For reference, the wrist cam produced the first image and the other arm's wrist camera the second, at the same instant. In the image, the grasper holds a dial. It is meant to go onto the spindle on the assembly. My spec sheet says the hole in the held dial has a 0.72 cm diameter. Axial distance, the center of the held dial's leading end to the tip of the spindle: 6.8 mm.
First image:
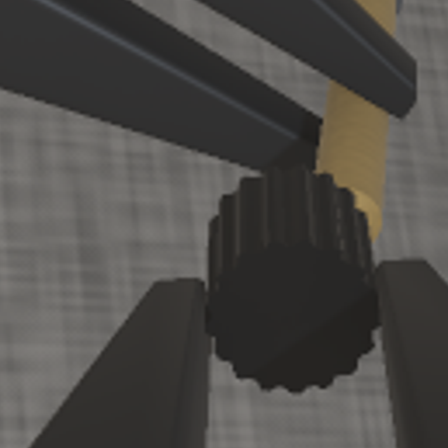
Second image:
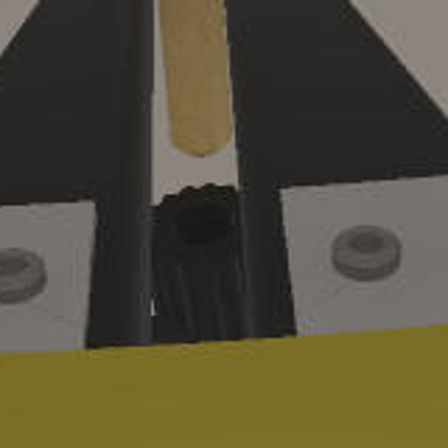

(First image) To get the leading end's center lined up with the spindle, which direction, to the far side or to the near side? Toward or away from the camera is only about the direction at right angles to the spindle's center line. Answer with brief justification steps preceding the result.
The first image: leading end at x=288, y=238, spindle at x=344, y=228
The second image: leading end at x=202, y=224, spindle at x=202, y=147
Let g be the gap along the axis, d the offset away from the first image's camera, and s the offset to the right in the first image
s ≈ -4.8 mm
In the first image it looks 1.5 mm out along the axis: 0.46 g + 0.89 d + 0.03 s = 1.5
In the second image it looks 8.4 mm out along the axis: 0.84 g - 0.24 d - 0.48 s = 8.4
Solving: g = 6.8 mm, d = -1.7 mm
So: far side
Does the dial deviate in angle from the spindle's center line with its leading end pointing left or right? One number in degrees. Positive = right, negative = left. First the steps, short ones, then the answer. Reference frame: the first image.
Leading end at x=288, y=238
10 mm back along its center line: x=291, y=292
If it were straight, that would be at x=279, y=294
The difference has a component of 11.9 px right
At about 12.01 px/mm, that's 11.9 / 12.01 = 1.0 mm
Its back end leans asin(1.0 / 10) = 6° that way, so its leading end points left
So: -6
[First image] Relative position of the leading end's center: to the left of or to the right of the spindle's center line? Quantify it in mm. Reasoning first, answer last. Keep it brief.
Leading end at x=288, y=238, spindle at x=344, y=228
Gap along the axis ≈ 6.8 mm
Pushed straight on, it lands at x=294, y=204
Its miss has a component of 52.2 px left
Scale that way ≈ 10.89 px/mm
Offset = 52.2 / 10.89 = 4.8 mm
So: left, 4.8 mm
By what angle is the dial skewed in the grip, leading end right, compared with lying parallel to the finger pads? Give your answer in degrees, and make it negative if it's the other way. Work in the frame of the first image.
0
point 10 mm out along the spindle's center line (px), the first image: x=338, y=281
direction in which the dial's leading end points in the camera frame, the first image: [0.01, -0.52, 0.85]
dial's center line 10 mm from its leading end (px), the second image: x=214, y=290
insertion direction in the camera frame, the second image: [-0.09, -0.89, -0.44]
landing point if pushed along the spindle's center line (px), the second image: x=198, y=173
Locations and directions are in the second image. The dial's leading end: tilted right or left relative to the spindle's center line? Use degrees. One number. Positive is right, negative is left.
-4
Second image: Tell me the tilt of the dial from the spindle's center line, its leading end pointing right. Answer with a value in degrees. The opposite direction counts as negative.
-4
